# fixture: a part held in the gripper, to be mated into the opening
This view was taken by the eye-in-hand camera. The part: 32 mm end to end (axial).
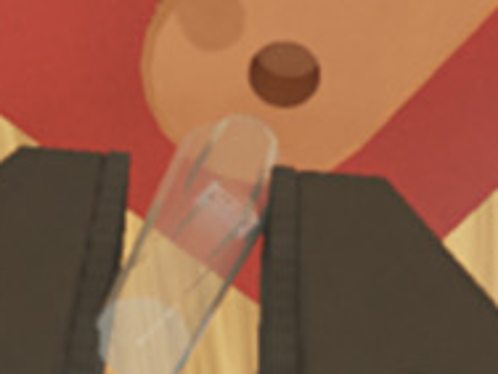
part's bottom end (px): x=244, y=144
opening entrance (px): x=284, y=74
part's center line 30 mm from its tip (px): x=153, y=321
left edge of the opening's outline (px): x=248, y=67
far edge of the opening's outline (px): x=277, y=107
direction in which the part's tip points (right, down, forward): [0.28, -0.42, 0.86]
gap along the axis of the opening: 6.6 mm
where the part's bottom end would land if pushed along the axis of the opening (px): x=252, y=109
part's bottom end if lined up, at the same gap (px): x=277, y=109

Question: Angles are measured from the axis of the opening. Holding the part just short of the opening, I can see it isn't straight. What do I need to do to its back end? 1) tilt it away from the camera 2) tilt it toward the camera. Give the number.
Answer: 1

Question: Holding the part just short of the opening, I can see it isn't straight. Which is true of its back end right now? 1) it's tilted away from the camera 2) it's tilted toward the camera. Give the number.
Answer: 2

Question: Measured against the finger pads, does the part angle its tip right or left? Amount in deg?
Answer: right, 10 degrees

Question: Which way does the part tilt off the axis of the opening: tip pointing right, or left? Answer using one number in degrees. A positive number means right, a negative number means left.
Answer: 5

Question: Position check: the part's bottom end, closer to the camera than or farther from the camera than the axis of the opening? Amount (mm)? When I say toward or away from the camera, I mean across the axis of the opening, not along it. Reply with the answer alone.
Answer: farther, 3.5 mm
